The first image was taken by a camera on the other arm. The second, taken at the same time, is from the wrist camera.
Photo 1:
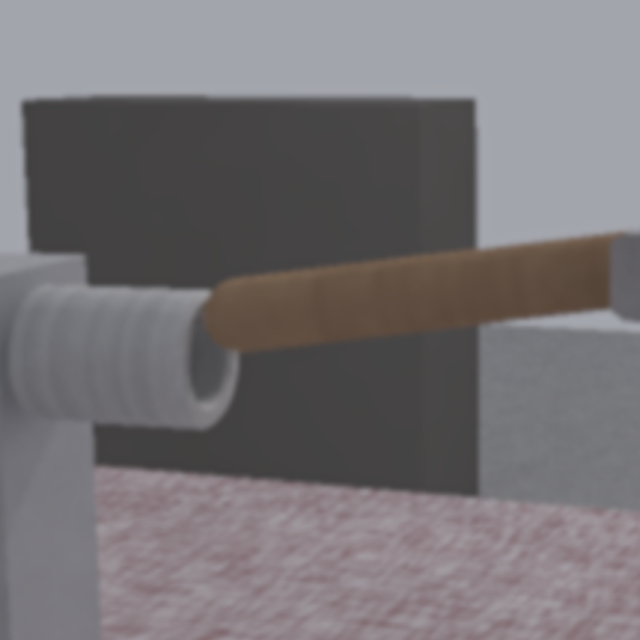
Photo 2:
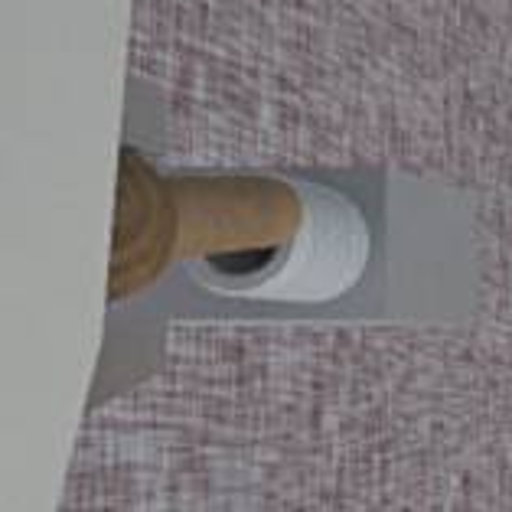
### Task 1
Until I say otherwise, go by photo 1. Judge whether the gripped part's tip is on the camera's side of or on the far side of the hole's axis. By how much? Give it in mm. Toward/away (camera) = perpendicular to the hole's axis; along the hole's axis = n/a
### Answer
camera's side, 2 mm
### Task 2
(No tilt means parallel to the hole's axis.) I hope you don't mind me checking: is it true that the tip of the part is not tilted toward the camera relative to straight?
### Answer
No
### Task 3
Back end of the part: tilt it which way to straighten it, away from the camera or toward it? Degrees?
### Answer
Toward the camera, 4°
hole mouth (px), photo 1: [211, 360]
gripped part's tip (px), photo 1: [206, 319]
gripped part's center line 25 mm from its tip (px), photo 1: [574, 275]
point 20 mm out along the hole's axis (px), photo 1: [494, 374]
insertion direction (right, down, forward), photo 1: [-0.96, -0.04, 0.26]
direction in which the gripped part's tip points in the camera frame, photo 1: [-0.98, 0.11, 0.19]
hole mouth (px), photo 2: [235, 231]
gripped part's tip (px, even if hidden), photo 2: [275, 210]
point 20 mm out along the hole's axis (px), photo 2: [83, 207]
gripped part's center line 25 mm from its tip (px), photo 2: [147, 218]
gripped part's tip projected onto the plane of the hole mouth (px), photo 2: [278, 211]
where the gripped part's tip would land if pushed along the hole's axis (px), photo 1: [200, 319]
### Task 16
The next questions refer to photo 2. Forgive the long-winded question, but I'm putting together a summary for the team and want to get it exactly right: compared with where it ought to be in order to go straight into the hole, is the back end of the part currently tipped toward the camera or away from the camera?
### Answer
Toward
